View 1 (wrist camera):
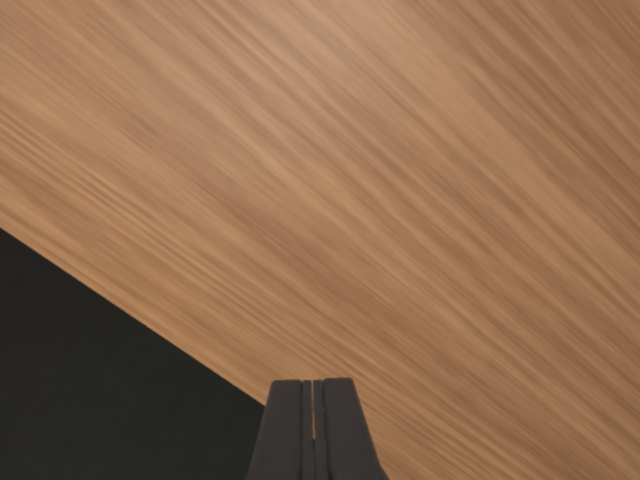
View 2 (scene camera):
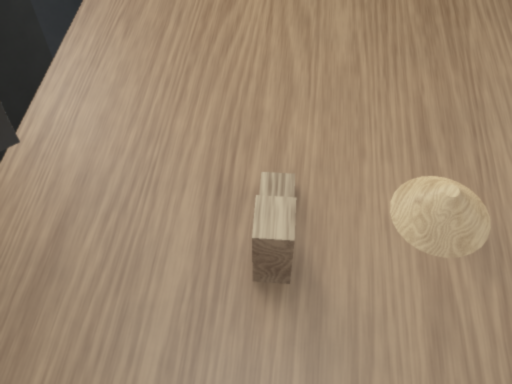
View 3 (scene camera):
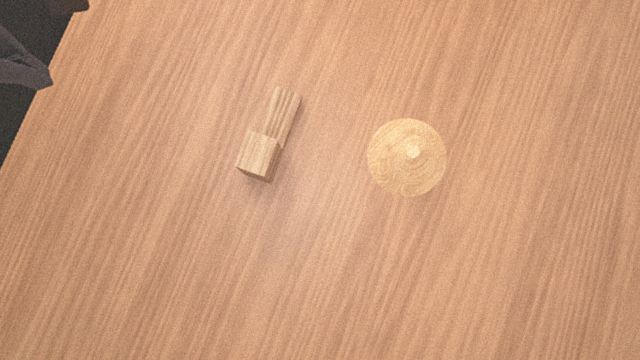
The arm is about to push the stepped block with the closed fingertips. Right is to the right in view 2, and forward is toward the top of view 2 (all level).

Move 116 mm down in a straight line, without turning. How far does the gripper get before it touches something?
All the way
